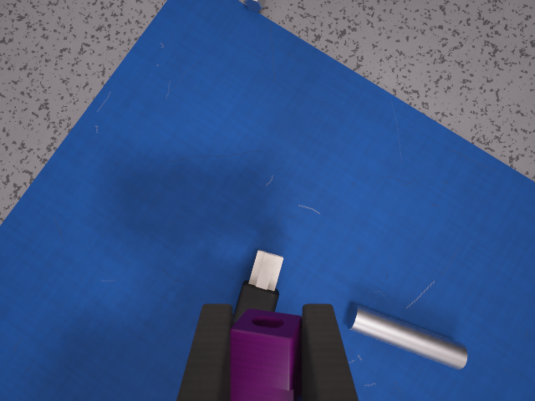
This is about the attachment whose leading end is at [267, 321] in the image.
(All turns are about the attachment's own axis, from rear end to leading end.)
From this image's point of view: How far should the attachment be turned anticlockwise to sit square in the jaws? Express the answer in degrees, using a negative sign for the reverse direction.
16.9
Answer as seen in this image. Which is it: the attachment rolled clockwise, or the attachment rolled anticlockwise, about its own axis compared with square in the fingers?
Clockwise
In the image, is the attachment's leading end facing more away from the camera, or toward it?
Toward
